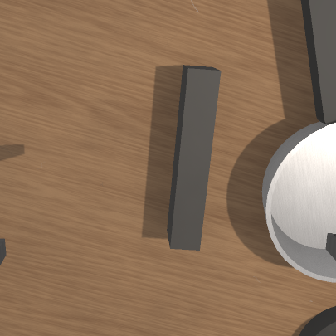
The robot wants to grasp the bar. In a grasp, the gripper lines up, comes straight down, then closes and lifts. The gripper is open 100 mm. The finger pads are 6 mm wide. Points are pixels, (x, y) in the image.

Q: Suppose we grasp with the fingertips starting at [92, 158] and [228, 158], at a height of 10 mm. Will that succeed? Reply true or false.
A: true
